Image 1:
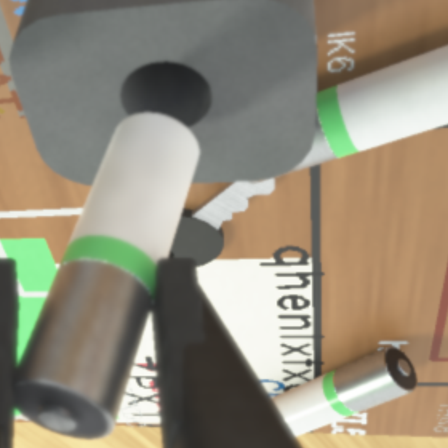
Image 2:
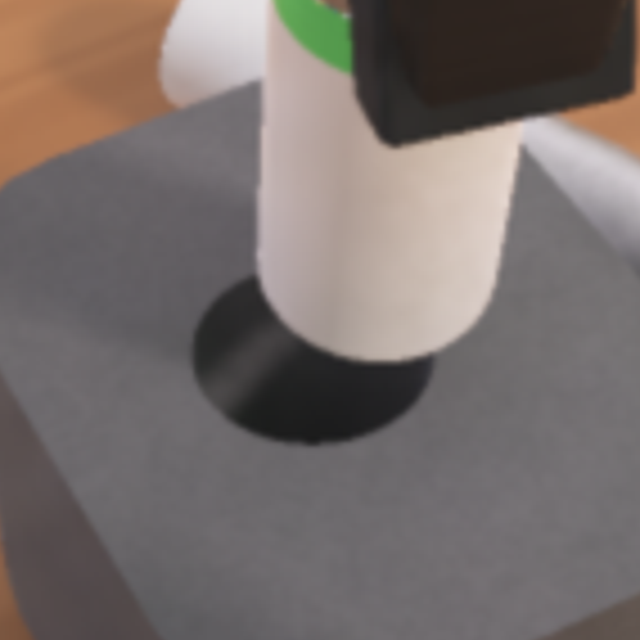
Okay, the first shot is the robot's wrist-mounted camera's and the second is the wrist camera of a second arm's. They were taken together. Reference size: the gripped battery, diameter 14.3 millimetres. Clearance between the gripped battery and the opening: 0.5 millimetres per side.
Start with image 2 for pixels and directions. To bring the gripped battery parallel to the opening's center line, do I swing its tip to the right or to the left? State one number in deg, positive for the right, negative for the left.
3
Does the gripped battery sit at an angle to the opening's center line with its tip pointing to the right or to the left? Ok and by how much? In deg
3° left
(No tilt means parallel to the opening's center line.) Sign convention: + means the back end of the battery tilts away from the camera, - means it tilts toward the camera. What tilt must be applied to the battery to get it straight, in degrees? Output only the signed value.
+9
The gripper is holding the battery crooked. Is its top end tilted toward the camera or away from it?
toward
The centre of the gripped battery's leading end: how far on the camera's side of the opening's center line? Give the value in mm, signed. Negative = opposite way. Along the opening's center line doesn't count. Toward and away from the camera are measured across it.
-1
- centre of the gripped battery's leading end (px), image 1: (156, 144)
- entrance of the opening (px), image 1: (165, 97)
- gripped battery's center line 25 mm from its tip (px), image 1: (114, 261)
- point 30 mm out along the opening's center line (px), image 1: (150, 237)
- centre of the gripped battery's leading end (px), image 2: (376, 263)
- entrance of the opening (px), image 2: (312, 350)
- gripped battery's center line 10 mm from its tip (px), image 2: (386, 165)
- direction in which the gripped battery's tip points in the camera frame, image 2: [0.03, 0.53, 0.85]
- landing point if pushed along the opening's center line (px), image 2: (375, 344)
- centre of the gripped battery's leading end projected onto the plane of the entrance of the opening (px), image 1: (160, 114)
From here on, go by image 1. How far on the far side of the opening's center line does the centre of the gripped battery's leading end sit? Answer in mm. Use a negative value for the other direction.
4
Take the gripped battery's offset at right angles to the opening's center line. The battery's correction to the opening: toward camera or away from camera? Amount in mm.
Toward camera, 4 mm.
